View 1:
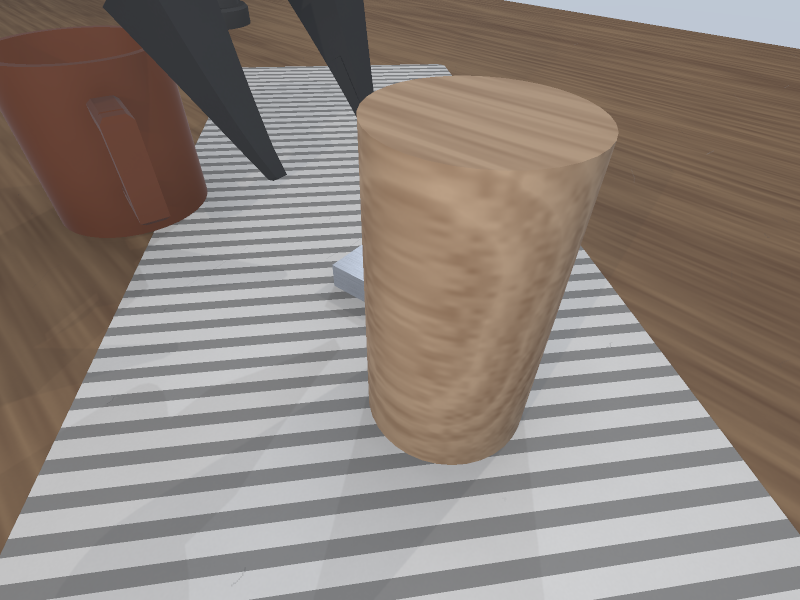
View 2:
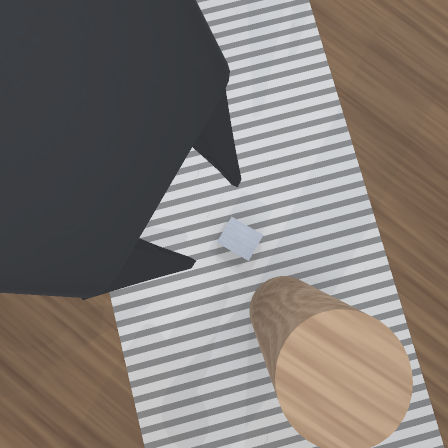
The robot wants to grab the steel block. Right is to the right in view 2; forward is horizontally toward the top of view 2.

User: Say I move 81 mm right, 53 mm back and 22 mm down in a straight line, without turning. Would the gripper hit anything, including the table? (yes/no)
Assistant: yes
